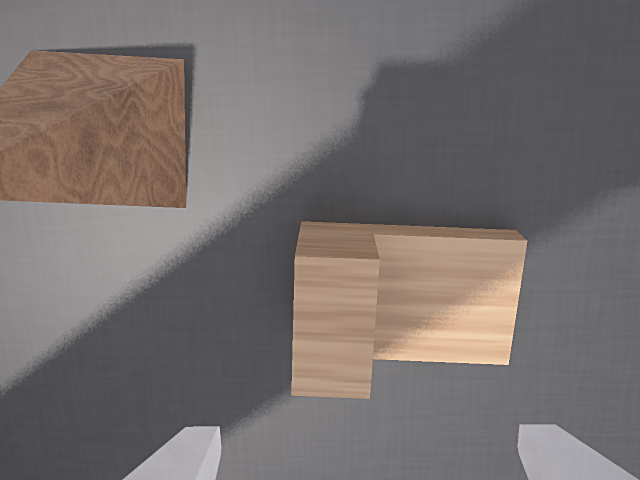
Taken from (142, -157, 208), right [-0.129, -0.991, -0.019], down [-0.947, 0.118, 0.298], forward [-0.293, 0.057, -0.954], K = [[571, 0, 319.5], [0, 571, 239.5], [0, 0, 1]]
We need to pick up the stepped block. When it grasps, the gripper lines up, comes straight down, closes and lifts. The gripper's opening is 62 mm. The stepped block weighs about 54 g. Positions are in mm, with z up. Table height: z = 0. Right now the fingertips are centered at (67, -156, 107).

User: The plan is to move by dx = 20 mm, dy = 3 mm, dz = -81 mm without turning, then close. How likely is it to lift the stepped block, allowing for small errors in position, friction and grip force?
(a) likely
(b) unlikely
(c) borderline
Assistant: c

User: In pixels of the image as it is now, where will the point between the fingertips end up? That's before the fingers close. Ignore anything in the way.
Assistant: (337, 234)

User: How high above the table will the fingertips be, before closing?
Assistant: 26 mm

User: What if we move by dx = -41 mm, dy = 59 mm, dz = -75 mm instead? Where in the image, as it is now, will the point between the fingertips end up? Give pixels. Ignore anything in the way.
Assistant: (205, 418)

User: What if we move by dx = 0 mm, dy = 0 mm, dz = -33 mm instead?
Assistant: (360, 358)
